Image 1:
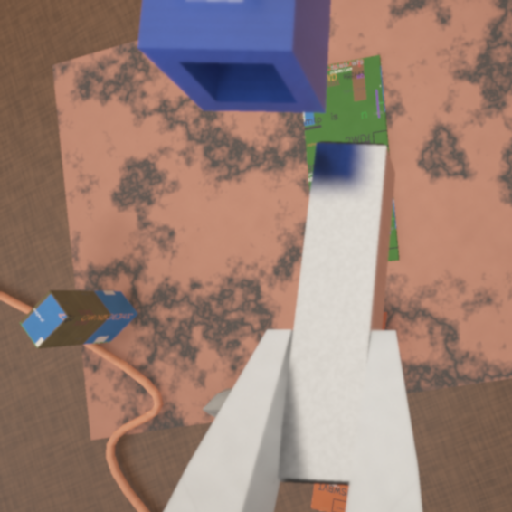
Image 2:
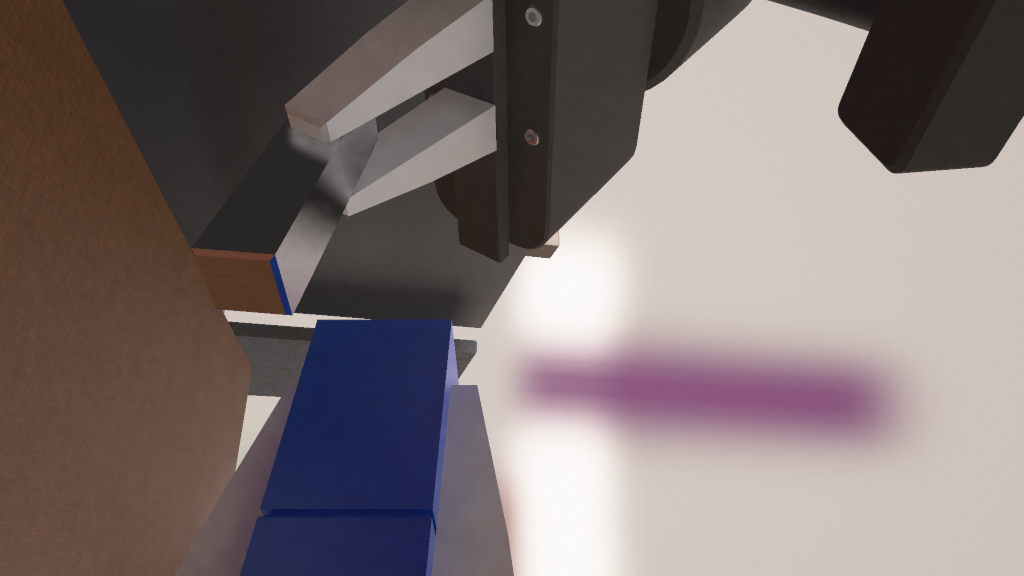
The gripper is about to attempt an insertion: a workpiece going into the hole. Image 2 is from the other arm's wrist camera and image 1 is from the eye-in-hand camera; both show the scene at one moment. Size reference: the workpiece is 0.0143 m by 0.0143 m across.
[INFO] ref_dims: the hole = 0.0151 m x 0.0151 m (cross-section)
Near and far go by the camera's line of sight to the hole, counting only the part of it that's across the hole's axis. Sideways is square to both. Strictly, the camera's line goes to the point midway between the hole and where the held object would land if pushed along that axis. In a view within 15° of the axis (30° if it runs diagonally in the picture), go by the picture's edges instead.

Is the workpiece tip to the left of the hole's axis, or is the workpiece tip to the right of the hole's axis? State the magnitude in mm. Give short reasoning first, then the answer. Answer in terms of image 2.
Tip at (242, 286), hole at (393, 362)
Gap along the axis ≈ 3.9 mm
Pushed straight in, it lands at (235, 302)
Its miss has a component of 168.8 px to the left
Scale that way ≈ 5.81 px/mm
Offset = 168.8 / 5.81 = 29.1 mm
Answer: Left, 29.1 mm

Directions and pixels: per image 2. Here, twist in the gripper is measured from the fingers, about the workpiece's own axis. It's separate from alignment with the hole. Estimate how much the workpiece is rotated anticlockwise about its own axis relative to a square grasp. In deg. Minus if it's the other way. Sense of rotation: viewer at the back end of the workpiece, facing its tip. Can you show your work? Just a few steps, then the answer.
Across its tip, its midline runs from (206, 283) to (277, 289)
Square in the fingers, that would run from (207, 284) to (277, 288)
So it's rolled about 2° anticlockwise
Answer: 2

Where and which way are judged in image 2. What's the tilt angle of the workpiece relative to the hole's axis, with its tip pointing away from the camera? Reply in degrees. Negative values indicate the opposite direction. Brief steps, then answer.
Tip at (242, 286)
30 mm back along its center line: (299, 190)
If it were straight, that would be at (286, 185)
The difference has a component of 1.1 px further from the camera
At about 3.72 px/mm, that's 1.1 / 3.72 = 0.3 mm
Its back end leans asin(0.3 / 30) = 1° that way, so its tip points nearer to the camera
Answer: -1

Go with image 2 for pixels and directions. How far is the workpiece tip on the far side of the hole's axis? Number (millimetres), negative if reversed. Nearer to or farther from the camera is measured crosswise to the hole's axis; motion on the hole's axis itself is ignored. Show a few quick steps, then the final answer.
Image 2: tip at (242, 286), hole at (393, 362)
Image 1: tip at (358, 155), hole at (242, 84)
Let g be the gap along the axis, d the offset away from image 2's camera, and s the offset to the right in image 2
s ≈ -29.0 mm
In image 2 it looks 9.0 mm out along the axis: 0.79 g - 0.61 d - 0.09 s = 9.0
In image 1 it looks 10.6 mm out along the axis: 0.91 g + 0.28 d - 0.29 s = 10.6
Solving: g = 4.0 mm, d = -5.3 mm
Answer: -5.3

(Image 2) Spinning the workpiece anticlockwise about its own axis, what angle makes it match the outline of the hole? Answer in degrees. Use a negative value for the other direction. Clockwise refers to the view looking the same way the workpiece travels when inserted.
-2

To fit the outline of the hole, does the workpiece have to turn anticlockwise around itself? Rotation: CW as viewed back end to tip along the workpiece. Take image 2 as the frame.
No
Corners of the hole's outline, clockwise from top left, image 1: (178, 61), (272, 63), (297, 103), (216, 101)
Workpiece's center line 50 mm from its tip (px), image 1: (334, 392)
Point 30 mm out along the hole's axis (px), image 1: (230, 254)
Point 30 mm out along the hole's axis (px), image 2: (412, 255)
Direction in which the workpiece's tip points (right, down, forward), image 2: [-0.08, 0.67, -0.74]
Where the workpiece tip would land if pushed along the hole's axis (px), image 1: (359, 137)

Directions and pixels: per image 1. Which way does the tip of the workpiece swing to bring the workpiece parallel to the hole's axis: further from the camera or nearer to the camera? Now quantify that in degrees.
Nearer, 4°

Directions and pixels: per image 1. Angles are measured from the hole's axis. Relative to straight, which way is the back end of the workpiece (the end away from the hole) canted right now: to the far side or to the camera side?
Camera side
